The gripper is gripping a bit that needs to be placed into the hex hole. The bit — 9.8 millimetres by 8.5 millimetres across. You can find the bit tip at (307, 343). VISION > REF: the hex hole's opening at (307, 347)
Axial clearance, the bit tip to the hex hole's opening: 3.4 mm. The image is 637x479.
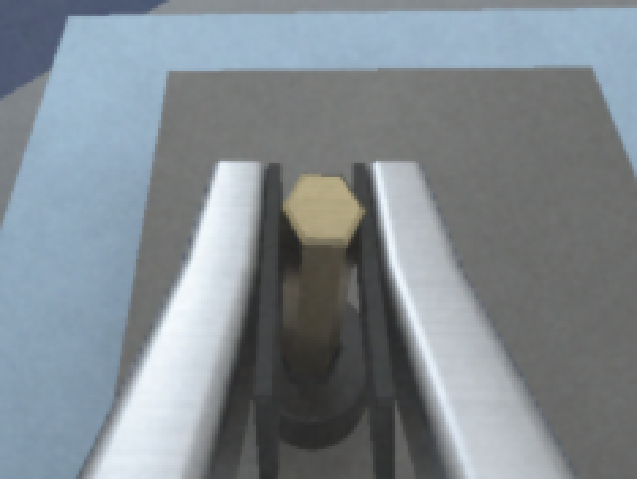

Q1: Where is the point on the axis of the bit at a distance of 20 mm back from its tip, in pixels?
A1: (313, 295)

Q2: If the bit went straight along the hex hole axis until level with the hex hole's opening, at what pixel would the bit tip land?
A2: (308, 352)

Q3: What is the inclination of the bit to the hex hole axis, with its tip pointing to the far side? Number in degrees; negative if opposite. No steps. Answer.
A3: 5

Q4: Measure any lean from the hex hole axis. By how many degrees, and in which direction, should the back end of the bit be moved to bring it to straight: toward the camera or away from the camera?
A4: 5°, away from the camera

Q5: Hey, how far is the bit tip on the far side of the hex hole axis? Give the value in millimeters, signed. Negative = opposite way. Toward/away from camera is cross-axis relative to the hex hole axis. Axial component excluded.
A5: -1

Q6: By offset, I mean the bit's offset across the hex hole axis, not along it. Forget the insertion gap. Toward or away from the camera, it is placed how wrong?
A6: Too much toward the camera
